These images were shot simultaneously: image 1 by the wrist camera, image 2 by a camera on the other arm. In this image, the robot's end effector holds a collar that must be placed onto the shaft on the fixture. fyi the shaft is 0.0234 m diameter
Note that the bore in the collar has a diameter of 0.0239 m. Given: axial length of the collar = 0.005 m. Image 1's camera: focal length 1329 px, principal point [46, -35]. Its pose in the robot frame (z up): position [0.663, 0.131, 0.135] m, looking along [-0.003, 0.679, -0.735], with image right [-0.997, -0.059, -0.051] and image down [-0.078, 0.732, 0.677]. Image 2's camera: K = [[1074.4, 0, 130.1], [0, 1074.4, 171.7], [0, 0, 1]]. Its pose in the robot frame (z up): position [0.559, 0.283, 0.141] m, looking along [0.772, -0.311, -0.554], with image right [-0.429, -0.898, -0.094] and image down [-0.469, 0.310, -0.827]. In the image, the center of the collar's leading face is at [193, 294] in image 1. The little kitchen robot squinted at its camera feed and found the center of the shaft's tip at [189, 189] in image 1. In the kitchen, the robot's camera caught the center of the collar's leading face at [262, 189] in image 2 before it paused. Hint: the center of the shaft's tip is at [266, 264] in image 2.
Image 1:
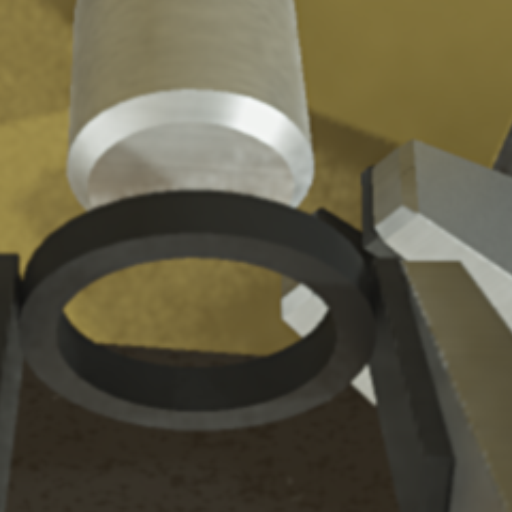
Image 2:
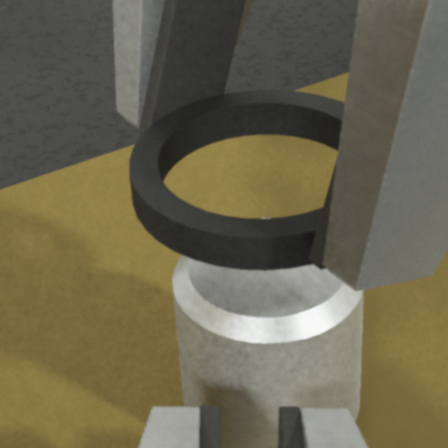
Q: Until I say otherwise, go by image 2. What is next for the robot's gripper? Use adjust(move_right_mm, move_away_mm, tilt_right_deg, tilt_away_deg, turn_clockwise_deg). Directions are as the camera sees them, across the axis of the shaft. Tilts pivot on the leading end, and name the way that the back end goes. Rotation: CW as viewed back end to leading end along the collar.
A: adjust(0.2, 0.2, 0, 0, 0)
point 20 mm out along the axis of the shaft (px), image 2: [262, 125]
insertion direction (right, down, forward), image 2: [0.09, 0.83, 0.55]
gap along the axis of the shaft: 11.4 mm
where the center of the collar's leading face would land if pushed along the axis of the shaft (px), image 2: [265, 265]
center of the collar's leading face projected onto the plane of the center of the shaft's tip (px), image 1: [190, 190]
